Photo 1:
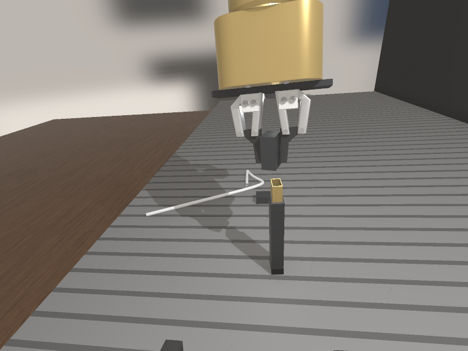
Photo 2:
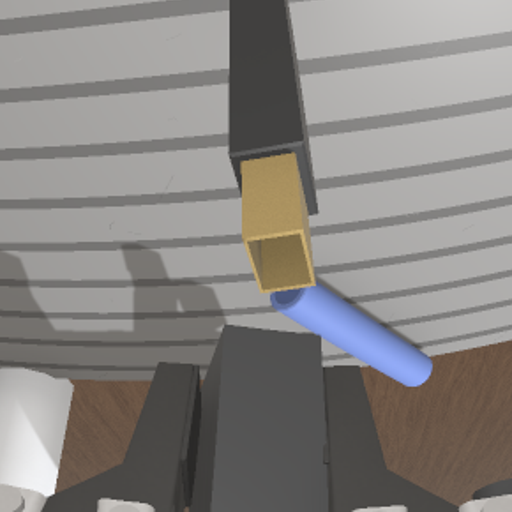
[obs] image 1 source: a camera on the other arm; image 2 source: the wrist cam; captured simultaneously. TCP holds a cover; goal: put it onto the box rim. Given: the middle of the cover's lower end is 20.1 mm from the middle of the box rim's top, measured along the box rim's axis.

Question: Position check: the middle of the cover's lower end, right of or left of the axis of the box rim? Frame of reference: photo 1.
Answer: Left

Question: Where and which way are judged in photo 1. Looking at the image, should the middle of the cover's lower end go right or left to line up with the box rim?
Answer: Right

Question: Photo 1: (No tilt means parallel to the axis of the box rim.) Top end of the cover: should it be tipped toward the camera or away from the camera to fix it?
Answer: toward

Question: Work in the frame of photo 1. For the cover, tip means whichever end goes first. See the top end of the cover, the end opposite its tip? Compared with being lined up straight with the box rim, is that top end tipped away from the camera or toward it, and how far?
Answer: Away from the camera, 2 degrees.

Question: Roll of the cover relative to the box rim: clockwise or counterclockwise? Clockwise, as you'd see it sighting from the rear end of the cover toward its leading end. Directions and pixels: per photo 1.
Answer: Clockwise

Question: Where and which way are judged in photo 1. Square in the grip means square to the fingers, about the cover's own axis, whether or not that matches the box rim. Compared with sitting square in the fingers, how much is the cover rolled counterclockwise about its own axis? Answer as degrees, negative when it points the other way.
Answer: -12

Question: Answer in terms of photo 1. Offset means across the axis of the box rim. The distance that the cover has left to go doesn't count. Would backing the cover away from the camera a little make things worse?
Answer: No

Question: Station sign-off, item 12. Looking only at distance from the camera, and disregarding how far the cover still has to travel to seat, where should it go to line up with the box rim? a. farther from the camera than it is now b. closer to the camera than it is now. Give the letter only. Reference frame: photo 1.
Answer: a
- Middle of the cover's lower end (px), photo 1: (271, 166)
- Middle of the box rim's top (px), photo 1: (276, 182)
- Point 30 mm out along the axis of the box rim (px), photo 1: (276, 156)
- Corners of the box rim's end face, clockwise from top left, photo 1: (270, 178), (280, 178), (282, 186), (272, 186)
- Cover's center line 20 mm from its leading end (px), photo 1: (271, 148)
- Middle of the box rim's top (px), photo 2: (280, 263)
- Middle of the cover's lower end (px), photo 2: (257, 363)
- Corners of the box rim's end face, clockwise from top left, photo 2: (241, 238), (303, 228), (315, 285), (260, 293)
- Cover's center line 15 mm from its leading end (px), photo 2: (254, 442)
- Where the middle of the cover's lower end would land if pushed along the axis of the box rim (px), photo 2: (255, 270)
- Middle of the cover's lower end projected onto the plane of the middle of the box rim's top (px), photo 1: (271, 183)

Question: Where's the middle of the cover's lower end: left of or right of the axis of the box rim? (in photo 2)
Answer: Left

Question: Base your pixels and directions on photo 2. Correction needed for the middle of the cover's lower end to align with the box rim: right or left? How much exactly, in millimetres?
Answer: 4.7 mm right
